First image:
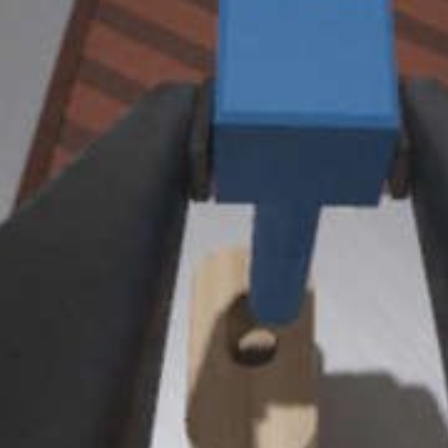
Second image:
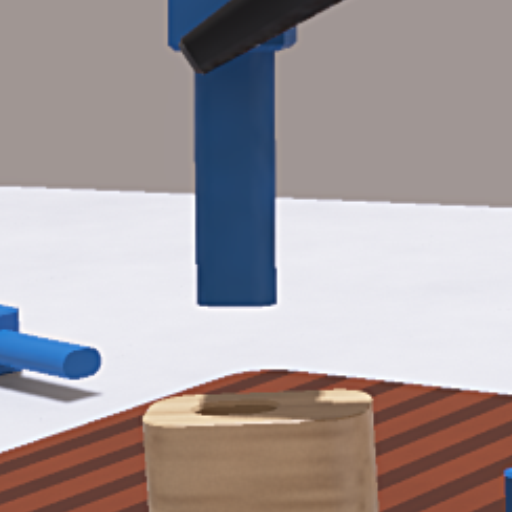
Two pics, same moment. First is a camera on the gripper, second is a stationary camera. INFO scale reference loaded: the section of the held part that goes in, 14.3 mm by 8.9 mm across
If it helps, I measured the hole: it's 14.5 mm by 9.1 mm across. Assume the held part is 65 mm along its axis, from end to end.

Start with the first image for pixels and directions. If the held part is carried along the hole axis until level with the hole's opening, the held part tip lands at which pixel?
(279, 330)
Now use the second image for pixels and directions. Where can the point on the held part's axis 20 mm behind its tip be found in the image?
(235, 190)
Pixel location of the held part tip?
(236, 304)
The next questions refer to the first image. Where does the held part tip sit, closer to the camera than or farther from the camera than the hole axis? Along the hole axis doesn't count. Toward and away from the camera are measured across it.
Closer
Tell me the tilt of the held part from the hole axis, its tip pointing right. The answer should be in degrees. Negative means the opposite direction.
-4.2
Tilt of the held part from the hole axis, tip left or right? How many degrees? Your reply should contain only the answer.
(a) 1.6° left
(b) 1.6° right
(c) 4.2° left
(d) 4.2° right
c
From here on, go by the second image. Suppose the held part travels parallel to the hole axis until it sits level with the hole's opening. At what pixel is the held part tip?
(242, 400)
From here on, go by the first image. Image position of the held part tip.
(276, 284)
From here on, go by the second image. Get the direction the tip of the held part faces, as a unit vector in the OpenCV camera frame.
[0.01, 1.00, 0.07]
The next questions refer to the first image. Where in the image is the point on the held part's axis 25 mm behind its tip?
(285, 212)
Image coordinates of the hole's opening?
(252, 326)
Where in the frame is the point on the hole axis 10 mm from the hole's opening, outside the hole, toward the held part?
(249, 301)
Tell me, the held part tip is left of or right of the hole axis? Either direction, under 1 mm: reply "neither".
Right
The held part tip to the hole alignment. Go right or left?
Left
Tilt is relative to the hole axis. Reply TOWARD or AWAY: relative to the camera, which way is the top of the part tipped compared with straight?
TOWARD
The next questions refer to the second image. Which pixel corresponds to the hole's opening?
(235, 407)
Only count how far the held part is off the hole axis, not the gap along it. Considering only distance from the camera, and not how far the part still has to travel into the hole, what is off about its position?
It is too far from the camera
